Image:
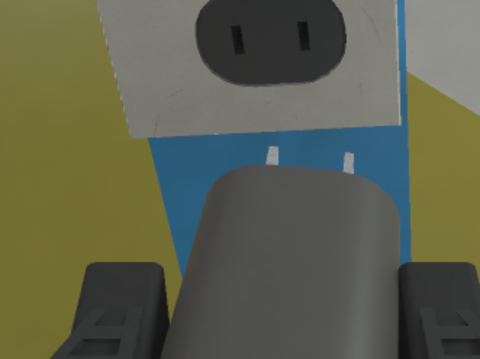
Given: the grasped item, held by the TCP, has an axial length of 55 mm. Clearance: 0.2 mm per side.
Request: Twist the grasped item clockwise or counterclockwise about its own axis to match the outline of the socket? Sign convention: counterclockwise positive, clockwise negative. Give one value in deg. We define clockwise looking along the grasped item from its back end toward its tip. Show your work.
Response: Across its tip, its midline runs from (269,158) to (353,166)
Matched to the socket, that would run from (270,161) to (353,162)
So it's rolled about 6° clockwise
Final answer: 6

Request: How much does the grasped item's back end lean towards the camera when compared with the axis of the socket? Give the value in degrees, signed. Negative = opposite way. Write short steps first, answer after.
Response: If it were straight, the grasped item would be seen about 43° from end-on
It's seen about 42° from end-on
Its back end leans 43 - 42 = 1° towards the camera, so its tip points away from the camera
Final answer: 1

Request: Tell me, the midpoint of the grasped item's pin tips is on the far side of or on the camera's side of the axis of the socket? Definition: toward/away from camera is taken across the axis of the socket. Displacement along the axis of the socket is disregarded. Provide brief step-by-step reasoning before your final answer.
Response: Tip at (311,162), socket at (270,38)
Gap along the axis ≈ 26.6 mm
Pushed straight in, it lands at (312,69)
Its miss has a component of 28.6 px away from the camera
Scale that way ≈ 4.2 px/mm
Offset = 28.6 / 4.2 = 6.8 mm
Final answer: far side

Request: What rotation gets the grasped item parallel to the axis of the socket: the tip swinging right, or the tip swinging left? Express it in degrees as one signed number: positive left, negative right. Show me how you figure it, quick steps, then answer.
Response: Tip at (311,162)
30 mm back along its center line: (290,306)
If it were straight, that would be at (309,308)
The difference has a component of 18.8 px left
At about 7.12 px/mm, that's 18.8 / 7.12 = 2.6 mm
Its back end leans asin(2.6 / 30) = 5° that way, so its tip points right
Final answer: 5

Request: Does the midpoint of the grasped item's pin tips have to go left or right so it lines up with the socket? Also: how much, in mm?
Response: 8.4 mm left

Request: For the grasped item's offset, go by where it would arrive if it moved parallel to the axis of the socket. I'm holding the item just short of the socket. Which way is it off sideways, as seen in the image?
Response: Right.

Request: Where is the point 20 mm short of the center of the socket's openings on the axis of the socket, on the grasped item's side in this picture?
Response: (264,104)

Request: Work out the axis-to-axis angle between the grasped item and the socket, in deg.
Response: 5
